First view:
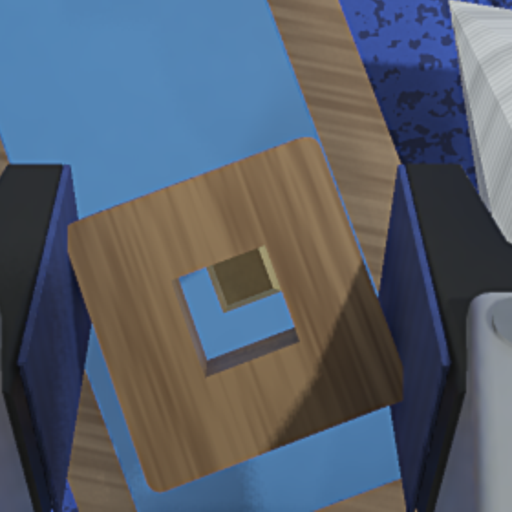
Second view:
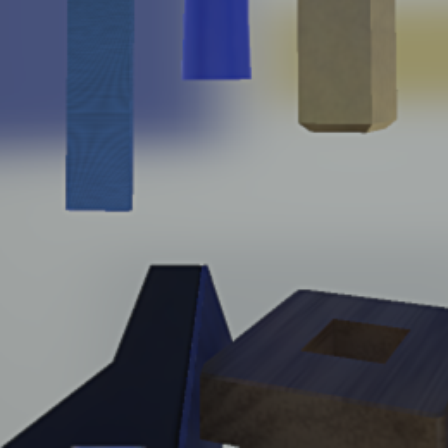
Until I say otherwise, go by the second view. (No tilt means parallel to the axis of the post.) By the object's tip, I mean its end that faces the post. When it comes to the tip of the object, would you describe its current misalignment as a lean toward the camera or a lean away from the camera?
Toward

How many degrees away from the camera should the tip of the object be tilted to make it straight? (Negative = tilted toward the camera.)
4°

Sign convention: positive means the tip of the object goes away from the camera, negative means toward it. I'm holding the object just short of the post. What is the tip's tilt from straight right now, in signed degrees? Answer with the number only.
-4

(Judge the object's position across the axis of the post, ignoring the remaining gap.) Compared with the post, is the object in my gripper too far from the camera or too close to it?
It's too far from the camera.
